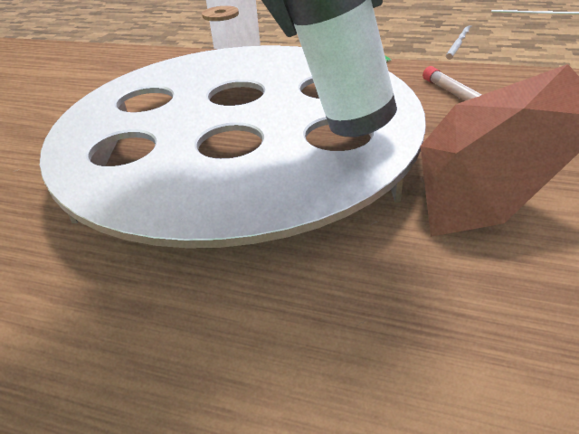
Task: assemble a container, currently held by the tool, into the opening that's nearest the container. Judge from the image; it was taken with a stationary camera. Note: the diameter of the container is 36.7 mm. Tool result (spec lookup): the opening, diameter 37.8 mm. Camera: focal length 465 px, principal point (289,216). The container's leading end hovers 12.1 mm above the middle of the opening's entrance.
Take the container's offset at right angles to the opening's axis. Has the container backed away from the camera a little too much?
No
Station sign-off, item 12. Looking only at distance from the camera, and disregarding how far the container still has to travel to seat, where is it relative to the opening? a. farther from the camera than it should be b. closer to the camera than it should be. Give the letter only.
b
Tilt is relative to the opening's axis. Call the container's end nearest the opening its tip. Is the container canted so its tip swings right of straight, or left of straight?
Right
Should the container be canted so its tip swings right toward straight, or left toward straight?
Left
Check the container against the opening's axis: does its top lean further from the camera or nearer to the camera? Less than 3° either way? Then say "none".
none
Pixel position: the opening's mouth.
(338,132)
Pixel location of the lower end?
(363,120)
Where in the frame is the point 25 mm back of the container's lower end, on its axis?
(351,77)
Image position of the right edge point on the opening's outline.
(371,132)
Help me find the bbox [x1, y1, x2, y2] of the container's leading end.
[334, 104, 394, 137]
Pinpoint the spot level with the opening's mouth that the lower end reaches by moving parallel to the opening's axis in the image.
(362,139)
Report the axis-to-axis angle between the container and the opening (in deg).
17
